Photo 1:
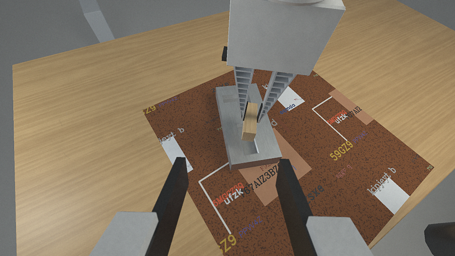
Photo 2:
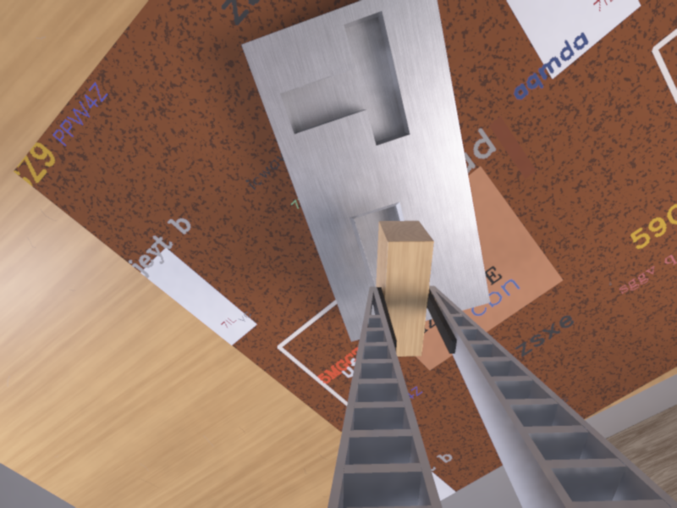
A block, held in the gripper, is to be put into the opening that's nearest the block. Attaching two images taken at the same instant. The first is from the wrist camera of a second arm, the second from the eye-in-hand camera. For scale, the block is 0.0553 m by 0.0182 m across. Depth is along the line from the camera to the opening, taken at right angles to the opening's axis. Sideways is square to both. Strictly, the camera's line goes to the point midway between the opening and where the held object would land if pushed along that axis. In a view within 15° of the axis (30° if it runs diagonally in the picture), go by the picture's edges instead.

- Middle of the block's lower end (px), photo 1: (248, 126)
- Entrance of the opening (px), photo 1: (246, 137)
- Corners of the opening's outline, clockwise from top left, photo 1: (236, 123), (249, 122), (257, 152), (244, 154)
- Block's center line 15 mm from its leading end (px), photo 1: (249, 121)
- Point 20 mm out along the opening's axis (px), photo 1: (248, 131)
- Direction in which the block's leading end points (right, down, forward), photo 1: [-0.06, 0.51, 0.86]
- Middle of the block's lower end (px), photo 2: (395, 275)
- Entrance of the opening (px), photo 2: (389, 262)
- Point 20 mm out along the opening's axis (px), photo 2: (395, 279)
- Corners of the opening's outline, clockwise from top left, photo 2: (354, 219), (396, 206), (421, 301), (383, 312)
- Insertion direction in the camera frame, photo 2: [-0.03, -0.39, 0.92]
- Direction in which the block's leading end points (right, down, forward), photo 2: [-0.03, -0.39, 0.92]
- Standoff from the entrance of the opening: 2.77 cm
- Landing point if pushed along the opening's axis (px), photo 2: (386, 252)
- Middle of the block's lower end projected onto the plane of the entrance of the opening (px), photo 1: (245, 134)

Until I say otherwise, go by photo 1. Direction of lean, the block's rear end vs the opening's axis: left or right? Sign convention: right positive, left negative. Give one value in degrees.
0

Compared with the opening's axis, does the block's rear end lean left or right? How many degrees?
0°

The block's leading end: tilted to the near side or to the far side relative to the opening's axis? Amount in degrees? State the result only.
0°

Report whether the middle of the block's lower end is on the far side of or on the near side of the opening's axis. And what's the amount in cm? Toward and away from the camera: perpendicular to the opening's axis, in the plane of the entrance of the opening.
0.56 cm to the far side

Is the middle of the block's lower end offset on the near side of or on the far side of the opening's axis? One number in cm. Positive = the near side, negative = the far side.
-0.56

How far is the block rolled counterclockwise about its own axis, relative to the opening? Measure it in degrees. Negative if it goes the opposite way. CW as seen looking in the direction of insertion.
-18
